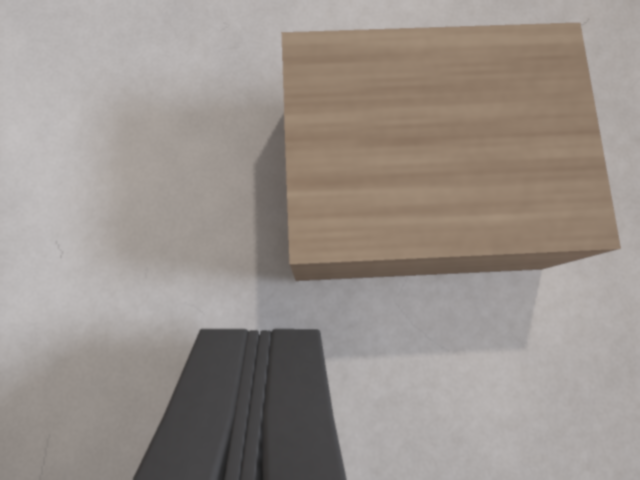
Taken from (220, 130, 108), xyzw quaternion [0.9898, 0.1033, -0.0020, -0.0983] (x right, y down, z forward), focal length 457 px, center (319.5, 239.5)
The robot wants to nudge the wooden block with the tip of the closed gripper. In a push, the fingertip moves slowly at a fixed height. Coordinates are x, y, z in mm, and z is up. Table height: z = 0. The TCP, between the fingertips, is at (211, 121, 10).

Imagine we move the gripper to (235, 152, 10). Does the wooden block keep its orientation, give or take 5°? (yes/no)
yes
